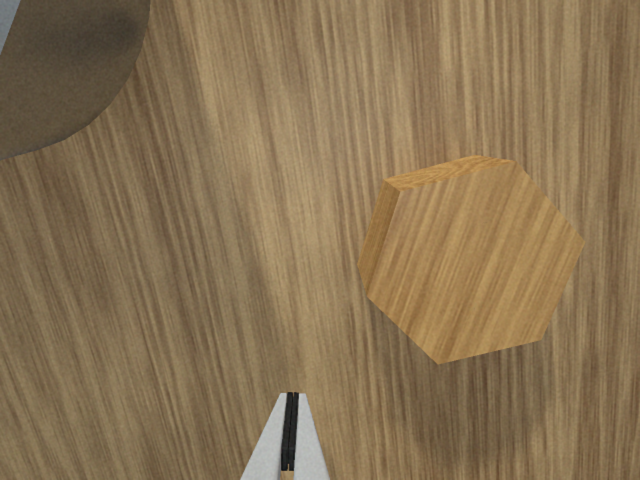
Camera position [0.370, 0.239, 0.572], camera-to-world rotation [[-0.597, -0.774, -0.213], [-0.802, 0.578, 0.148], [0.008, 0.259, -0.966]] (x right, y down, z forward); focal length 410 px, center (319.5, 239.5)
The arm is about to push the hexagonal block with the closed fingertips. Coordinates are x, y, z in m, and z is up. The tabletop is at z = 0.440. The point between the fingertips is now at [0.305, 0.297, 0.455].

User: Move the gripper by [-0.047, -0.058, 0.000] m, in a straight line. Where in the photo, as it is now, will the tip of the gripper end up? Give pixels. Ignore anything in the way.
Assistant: [515, 410]

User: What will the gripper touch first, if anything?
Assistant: Nothing
